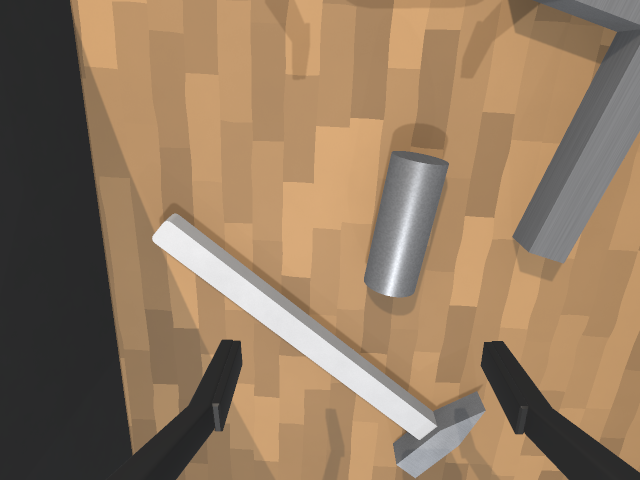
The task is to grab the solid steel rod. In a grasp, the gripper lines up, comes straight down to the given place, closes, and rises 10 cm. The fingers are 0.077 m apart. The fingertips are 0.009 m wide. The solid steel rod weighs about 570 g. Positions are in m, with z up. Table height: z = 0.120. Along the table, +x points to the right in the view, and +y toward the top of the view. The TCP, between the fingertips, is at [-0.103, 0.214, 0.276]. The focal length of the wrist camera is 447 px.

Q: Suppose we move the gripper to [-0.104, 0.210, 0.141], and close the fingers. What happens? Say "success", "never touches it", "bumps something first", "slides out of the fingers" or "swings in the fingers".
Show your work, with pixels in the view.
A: Open fingertips: [282, 225] and [409, 224]
Their height above the table: 0.021 m
Way in: a finger hits the solid steel rod at [414, 225].
Answer: bumps something first

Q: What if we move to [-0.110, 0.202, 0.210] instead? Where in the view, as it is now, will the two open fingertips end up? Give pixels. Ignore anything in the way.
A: [254, 288] and [419, 289]

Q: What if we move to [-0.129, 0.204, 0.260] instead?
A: [182, 347] and [393, 349]
